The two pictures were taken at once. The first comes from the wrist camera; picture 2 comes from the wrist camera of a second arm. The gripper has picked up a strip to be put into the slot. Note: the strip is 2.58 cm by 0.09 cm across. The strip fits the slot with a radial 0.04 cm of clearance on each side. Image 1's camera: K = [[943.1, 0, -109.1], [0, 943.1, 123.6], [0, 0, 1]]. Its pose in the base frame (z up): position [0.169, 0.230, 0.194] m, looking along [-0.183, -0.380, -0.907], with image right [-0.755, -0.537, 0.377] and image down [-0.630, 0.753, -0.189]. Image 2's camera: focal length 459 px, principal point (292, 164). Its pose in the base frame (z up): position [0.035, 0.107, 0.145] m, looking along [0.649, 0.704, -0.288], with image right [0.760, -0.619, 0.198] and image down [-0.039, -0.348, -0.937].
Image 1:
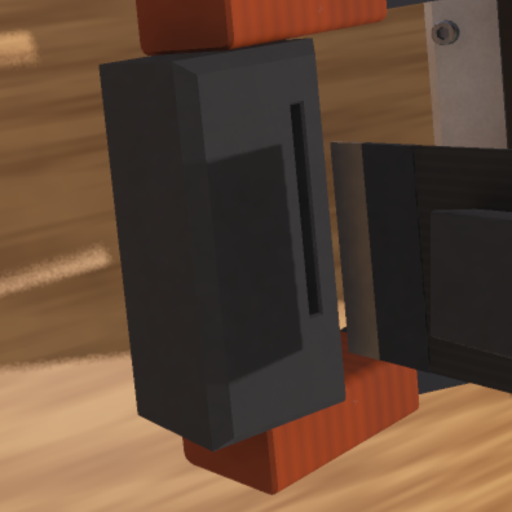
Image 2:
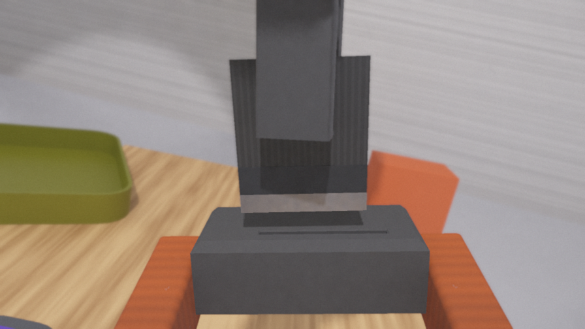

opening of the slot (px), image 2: (322, 231)
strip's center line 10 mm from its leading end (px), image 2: (302, 165)
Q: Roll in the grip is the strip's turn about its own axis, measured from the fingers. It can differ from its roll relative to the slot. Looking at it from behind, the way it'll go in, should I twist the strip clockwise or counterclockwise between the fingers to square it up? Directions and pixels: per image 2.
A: clockwise
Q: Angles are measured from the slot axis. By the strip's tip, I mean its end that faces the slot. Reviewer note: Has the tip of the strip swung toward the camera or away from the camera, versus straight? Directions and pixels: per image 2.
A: The tip has swung 5° away from the camera.
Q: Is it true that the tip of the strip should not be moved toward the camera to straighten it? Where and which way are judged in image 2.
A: No
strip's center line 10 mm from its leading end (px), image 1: (423, 260)
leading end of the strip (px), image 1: (341, 247)
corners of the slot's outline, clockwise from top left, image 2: (259, 230), (386, 229), (387, 232), (259, 234)
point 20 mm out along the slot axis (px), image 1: (461, 232)
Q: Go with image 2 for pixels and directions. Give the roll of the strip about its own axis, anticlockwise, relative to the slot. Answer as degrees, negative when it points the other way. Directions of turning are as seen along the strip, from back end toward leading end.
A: 0
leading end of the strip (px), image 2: (303, 210)
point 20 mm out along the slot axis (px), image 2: (322, 138)
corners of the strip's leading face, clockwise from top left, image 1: (330, 144), (334, 142), (353, 348), (348, 350)
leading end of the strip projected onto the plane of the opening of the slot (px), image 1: (309, 241)
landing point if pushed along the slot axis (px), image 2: (303, 231)
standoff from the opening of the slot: 4.8 mm
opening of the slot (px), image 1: (306, 210)
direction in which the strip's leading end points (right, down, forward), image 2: [0.03, 0.93, 0.36]
